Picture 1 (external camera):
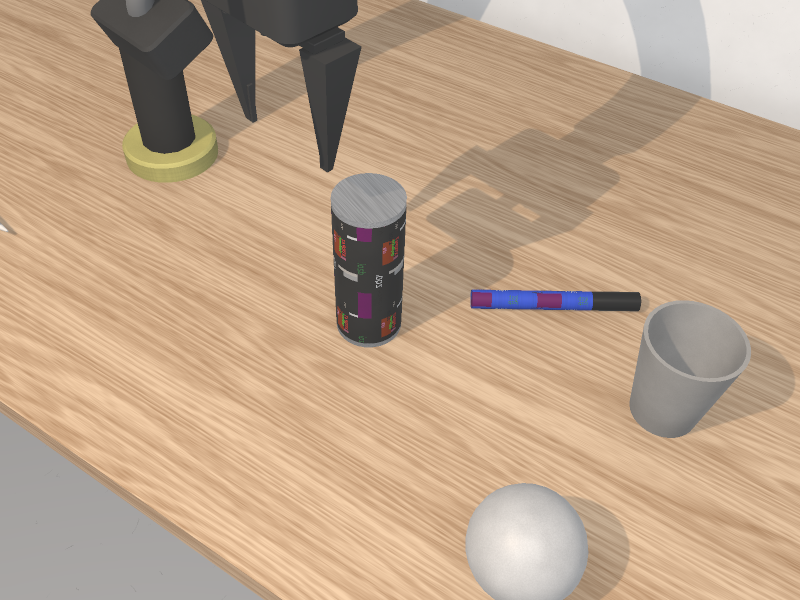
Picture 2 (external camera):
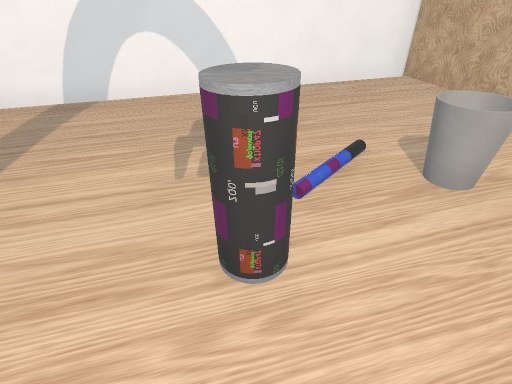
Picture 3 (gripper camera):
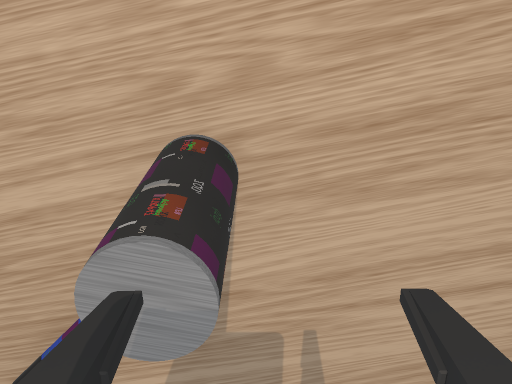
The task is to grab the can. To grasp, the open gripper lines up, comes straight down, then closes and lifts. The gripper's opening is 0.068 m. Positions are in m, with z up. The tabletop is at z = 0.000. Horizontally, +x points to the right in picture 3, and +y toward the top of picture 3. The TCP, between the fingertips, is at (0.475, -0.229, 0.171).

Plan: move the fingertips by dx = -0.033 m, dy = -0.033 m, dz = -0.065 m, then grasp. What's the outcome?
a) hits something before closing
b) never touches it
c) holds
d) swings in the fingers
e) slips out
a
